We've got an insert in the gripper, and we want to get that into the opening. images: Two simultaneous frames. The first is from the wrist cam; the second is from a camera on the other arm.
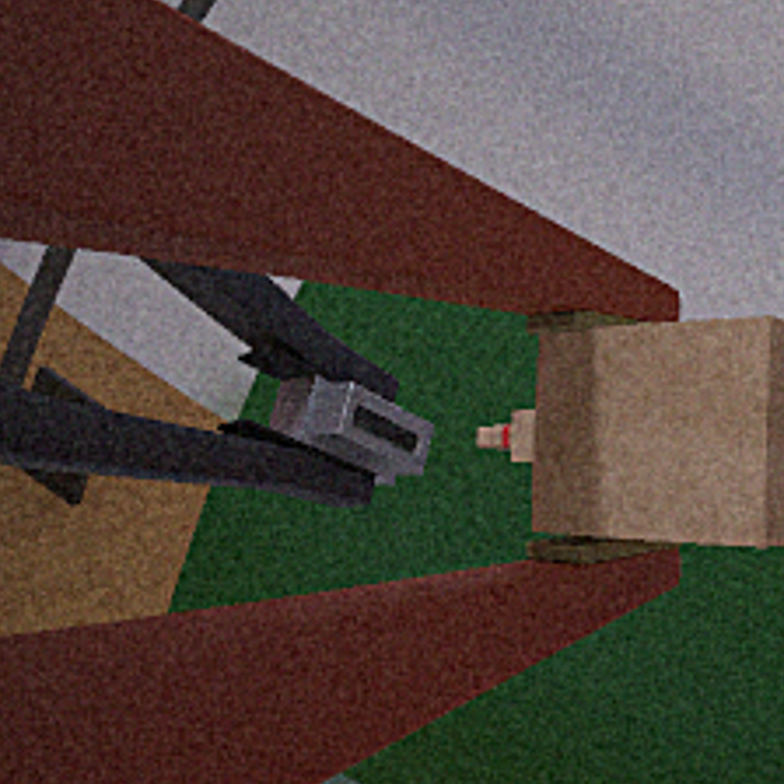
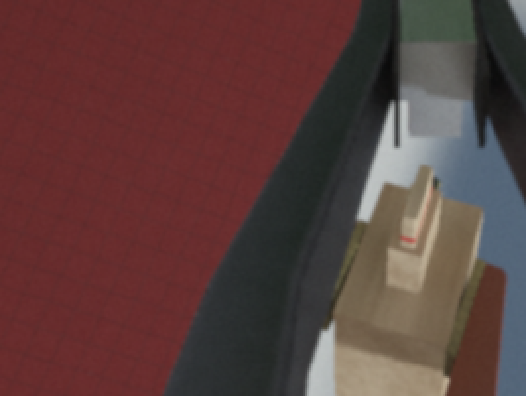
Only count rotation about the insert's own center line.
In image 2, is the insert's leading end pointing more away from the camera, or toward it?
toward
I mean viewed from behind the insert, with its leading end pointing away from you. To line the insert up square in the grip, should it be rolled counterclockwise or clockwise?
counterclockwise
